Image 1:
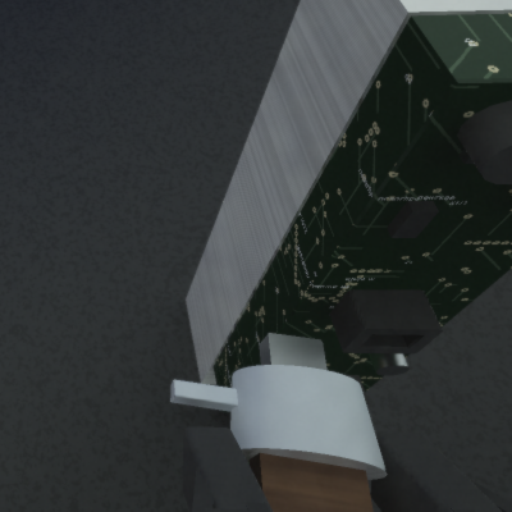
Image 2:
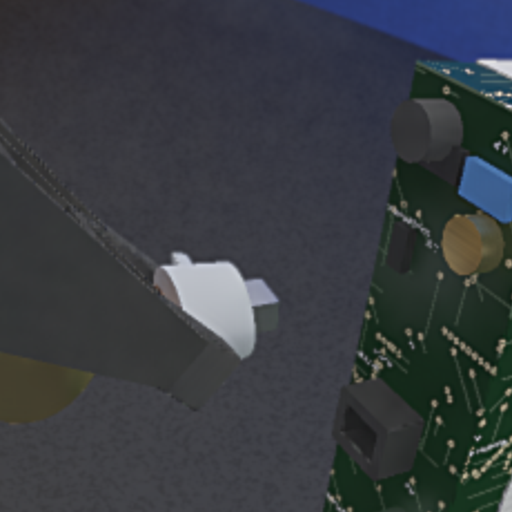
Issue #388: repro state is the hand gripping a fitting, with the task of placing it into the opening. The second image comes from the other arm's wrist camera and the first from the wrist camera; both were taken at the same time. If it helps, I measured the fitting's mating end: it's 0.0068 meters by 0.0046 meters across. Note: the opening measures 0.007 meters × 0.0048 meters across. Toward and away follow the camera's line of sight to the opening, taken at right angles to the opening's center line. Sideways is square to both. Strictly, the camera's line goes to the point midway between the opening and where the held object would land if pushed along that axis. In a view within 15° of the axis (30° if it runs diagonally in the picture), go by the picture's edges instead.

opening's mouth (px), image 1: (390, 341)
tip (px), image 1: (289, 341)
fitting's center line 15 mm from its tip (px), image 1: (305, 465)
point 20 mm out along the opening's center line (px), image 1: (453, 493)
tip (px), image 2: (269, 303)
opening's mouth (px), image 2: (358, 433)
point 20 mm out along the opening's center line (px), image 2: (231, 469)
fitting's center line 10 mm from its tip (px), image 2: (203, 314)
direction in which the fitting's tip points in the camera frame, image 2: [0.90, -0.19, 0.39]
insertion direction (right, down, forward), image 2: [0.83, -0.20, 0.52]
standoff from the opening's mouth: 4.6 mm
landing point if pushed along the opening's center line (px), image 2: (296, 298)
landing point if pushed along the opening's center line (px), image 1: (280, 309)

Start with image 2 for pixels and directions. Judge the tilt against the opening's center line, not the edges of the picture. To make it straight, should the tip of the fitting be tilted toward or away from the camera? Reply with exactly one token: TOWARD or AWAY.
AWAY

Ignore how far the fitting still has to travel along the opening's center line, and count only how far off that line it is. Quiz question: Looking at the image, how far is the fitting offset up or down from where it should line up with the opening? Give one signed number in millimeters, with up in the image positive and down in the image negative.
+20.5 mm

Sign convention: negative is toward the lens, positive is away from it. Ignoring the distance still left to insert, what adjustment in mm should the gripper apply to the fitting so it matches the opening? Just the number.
-8.3

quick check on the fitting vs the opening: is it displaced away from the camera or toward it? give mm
away from the camera, 8.3 mm

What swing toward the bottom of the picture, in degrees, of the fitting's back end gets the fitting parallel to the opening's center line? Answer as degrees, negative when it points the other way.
1
